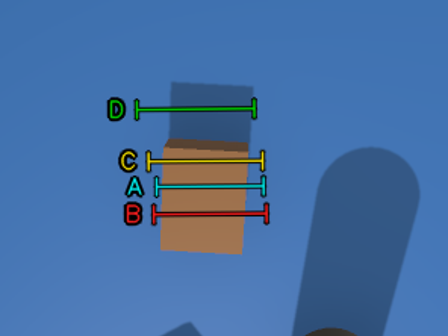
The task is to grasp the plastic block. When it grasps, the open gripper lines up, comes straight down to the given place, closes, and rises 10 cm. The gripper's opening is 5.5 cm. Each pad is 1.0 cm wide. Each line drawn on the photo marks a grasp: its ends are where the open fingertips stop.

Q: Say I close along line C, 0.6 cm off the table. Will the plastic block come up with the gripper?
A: Yes.
